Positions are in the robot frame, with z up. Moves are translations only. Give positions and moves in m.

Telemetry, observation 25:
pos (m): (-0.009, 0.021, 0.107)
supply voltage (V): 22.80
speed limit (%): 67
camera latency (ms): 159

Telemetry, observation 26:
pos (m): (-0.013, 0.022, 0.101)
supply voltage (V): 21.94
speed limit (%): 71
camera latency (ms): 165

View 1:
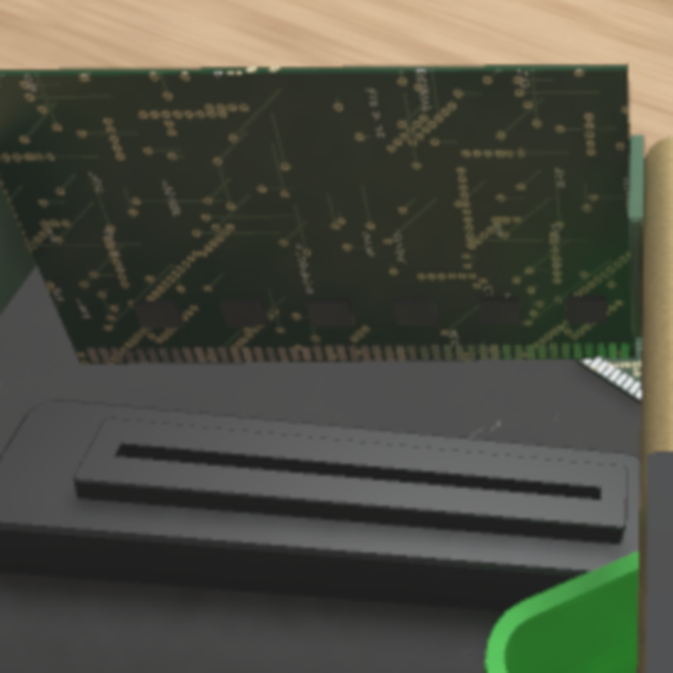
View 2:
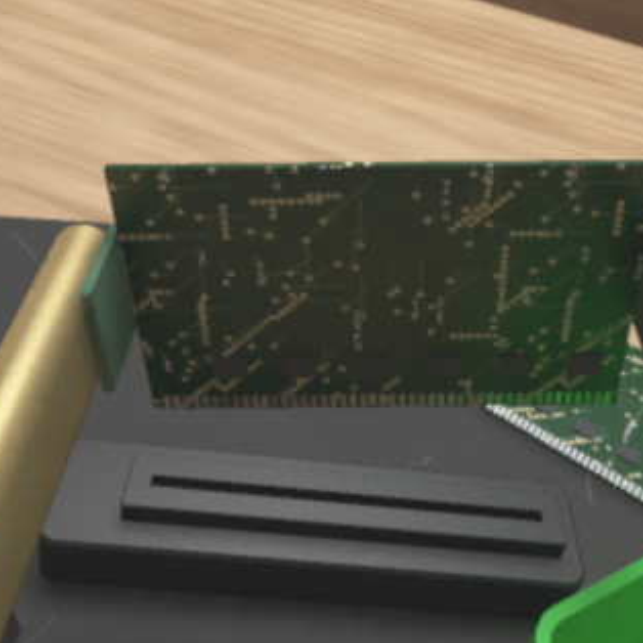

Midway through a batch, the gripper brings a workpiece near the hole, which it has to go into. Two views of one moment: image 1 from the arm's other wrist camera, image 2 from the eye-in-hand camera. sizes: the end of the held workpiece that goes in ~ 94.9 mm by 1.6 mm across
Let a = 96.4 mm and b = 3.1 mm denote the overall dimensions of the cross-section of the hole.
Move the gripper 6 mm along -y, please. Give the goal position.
(-0.013, 0.016, 0.101)
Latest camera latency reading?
165 ms
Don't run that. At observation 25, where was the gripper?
(-0.009, 0.021, 0.107)
